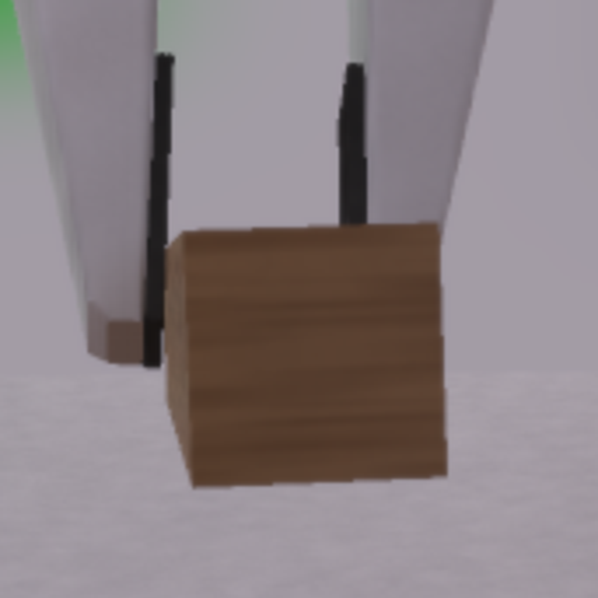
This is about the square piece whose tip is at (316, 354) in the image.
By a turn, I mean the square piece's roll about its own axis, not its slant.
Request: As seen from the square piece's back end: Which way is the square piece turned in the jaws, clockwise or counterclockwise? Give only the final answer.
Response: Clockwise
